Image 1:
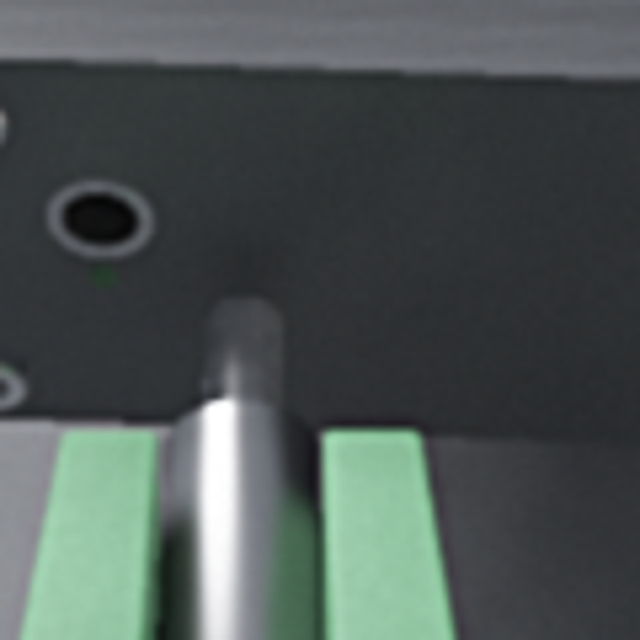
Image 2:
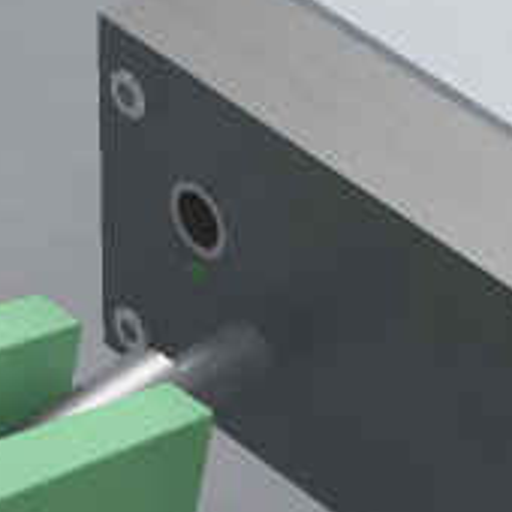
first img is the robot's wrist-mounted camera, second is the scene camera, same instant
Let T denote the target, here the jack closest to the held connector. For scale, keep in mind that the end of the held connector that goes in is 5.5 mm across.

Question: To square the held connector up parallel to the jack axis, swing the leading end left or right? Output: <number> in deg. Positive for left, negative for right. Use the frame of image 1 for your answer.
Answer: -3
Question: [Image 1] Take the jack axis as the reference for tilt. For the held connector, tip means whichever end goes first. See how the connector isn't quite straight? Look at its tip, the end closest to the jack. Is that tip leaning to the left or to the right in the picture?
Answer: Left
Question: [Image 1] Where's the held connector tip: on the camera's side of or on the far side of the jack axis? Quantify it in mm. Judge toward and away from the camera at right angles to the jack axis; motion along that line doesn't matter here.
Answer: 5.7 mm to the far side
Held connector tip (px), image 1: [244, 312]
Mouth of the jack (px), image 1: [100, 219]
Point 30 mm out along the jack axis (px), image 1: [44, 613]
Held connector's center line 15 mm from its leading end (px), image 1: [242, 505]
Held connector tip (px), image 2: [256, 342]
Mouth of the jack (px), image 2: [198, 219]
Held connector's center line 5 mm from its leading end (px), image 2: [215, 368]
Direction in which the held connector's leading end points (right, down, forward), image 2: [0.74, -0.49, 0.46]
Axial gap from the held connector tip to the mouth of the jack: 2.1 mm
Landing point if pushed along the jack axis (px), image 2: [273, 332]
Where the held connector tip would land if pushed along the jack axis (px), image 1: [245, 288]
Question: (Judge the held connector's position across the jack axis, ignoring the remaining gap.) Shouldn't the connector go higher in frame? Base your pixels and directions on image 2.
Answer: Yes
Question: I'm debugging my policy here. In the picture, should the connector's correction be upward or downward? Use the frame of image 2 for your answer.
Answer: Upward
